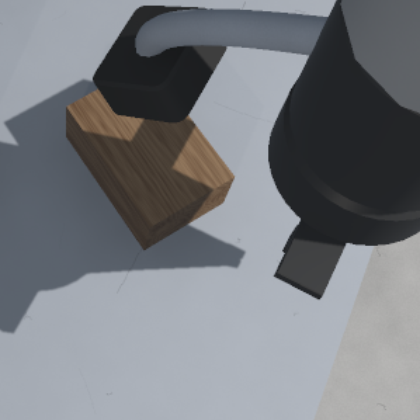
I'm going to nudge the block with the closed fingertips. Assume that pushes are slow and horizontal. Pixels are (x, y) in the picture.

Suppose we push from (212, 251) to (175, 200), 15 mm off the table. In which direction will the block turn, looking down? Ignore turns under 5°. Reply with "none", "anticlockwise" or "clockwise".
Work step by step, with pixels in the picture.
In the picture, it goes mostly up.
The center of mass is at (146, 155).
The push's line passes through the center of mass.
Pushing up, through the center of mass, slides it with almost no turn.
Answer: none
